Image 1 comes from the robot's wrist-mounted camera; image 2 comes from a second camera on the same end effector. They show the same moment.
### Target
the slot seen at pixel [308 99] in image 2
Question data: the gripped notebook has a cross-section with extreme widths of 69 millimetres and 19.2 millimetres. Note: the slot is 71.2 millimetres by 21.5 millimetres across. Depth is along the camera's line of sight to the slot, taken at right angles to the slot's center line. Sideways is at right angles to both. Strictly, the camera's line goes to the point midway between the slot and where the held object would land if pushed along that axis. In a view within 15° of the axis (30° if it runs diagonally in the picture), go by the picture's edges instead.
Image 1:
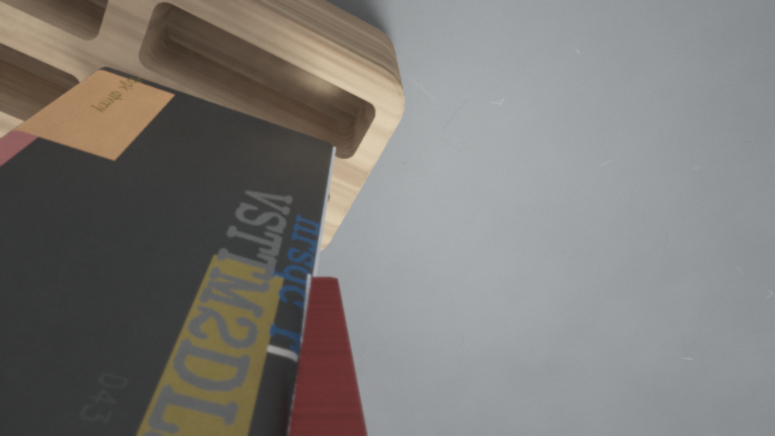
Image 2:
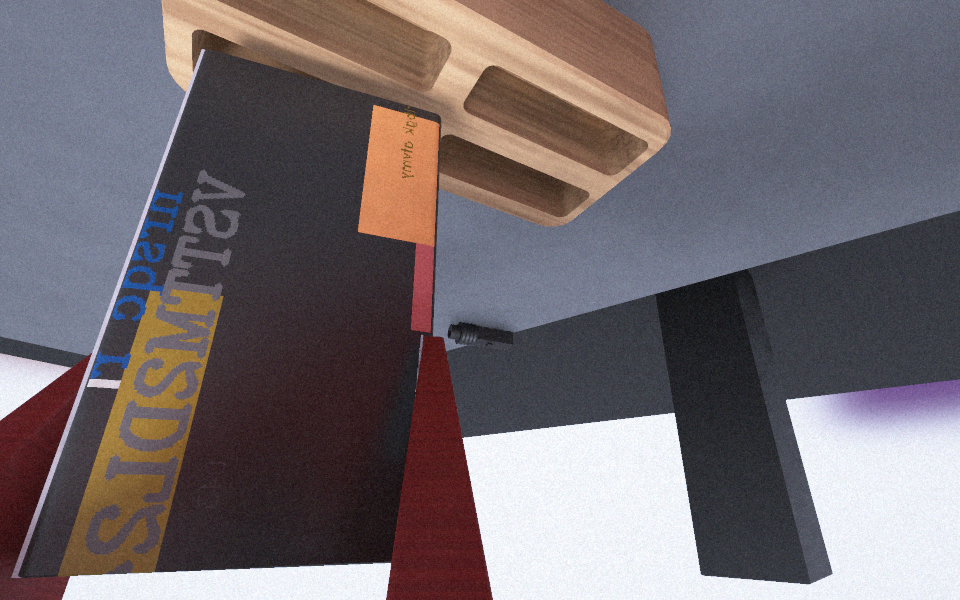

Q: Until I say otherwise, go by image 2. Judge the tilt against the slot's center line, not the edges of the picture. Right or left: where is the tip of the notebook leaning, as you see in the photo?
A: left

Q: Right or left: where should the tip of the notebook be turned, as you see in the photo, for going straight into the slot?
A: right

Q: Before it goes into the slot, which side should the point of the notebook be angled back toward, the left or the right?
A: It should be angled back toward the right.

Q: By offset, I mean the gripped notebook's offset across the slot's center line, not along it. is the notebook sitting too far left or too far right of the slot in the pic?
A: too far right

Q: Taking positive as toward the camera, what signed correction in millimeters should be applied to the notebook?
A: -14.4 mm

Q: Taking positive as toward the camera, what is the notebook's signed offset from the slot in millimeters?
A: +14.4 mm

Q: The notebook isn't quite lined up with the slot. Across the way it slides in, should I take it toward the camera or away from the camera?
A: away

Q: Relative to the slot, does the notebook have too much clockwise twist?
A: No.

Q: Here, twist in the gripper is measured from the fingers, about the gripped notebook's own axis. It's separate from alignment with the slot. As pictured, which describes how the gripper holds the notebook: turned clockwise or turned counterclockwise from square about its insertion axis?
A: It's held turned clockwise from square.
